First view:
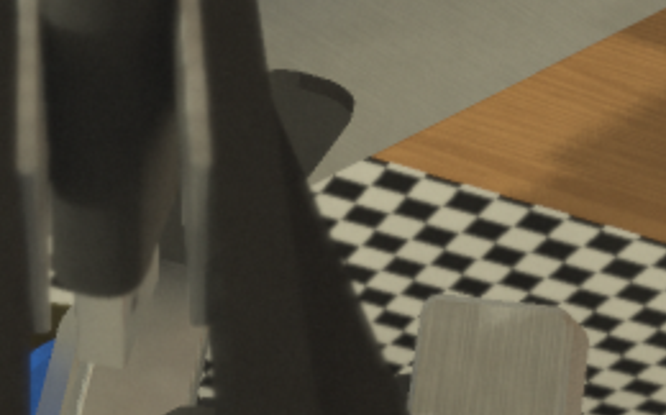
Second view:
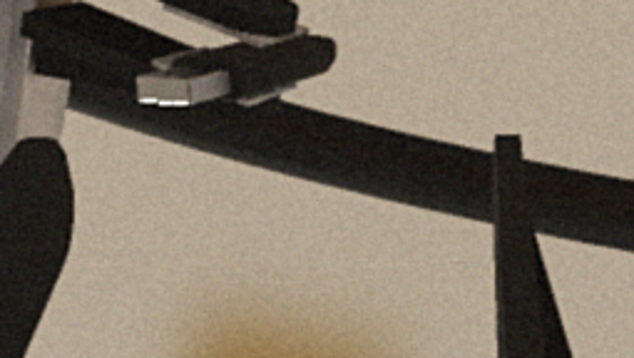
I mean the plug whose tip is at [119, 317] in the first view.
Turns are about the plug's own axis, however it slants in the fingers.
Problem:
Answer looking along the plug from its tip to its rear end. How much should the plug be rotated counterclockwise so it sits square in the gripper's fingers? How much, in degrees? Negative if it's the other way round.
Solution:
-18
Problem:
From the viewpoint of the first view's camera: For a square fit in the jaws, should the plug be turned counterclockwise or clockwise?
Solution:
Counterclockwise
